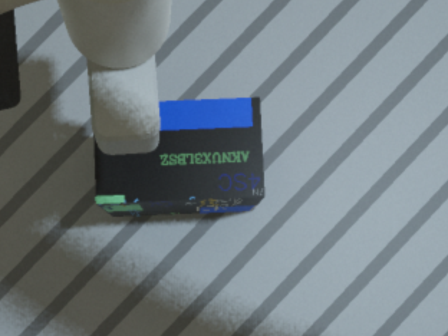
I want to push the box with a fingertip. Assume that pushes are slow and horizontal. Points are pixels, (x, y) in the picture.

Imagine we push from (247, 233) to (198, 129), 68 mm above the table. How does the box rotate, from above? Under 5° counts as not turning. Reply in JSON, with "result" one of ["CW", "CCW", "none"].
{"result": "CCW"}
